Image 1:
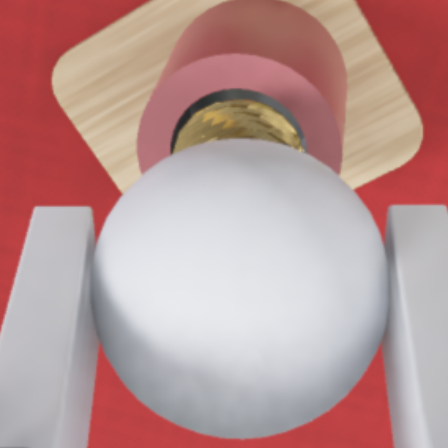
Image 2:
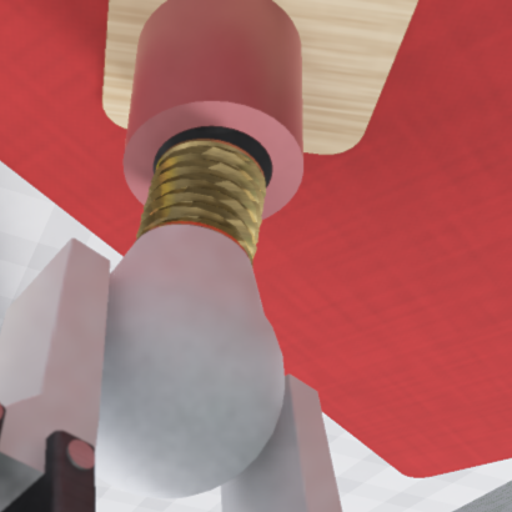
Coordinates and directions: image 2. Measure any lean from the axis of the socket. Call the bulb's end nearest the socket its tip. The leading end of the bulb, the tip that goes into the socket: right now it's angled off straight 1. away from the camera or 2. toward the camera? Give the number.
1
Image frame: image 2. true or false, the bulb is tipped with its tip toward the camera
false
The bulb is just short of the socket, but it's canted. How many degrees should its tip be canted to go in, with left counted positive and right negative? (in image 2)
+7°
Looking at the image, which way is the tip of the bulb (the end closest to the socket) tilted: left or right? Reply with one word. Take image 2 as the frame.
right
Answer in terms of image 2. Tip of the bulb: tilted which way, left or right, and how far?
7° to the right
